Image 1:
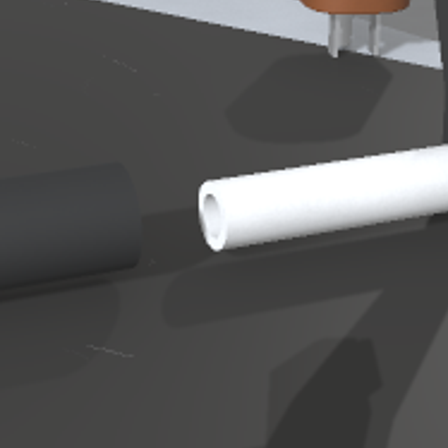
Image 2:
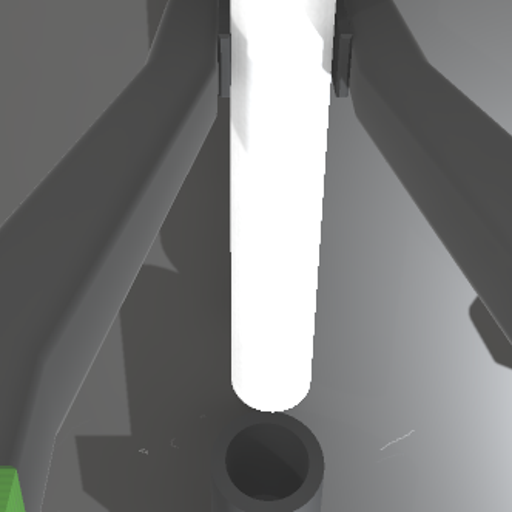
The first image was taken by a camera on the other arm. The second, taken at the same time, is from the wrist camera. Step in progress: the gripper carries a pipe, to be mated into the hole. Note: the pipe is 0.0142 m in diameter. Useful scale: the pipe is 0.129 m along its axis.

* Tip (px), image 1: x=212, y=215
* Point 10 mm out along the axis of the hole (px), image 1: x=169, y=208
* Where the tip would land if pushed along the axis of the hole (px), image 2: x=268, y=445
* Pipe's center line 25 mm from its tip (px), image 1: x=322, y=198
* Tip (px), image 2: x=270, y=377
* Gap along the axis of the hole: 19.2 mm
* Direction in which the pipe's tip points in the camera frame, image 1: [-0.94, 0.16, -0.30]
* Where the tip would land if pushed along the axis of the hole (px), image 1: x=123, y=230
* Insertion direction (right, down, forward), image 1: [-0.94, 0.16, -0.30]
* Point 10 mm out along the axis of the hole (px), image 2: x=268, y=425
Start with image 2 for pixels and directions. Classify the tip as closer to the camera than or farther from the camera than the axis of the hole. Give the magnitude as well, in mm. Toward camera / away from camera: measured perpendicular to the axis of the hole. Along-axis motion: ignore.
3.1 mm farther
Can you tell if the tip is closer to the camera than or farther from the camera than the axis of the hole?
Farther
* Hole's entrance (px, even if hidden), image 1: x=122, y=215
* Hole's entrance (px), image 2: x=267, y=460
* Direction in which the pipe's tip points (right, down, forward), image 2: [0.00, 0.87, 0.49]
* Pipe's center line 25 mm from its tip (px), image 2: x=274, y=274
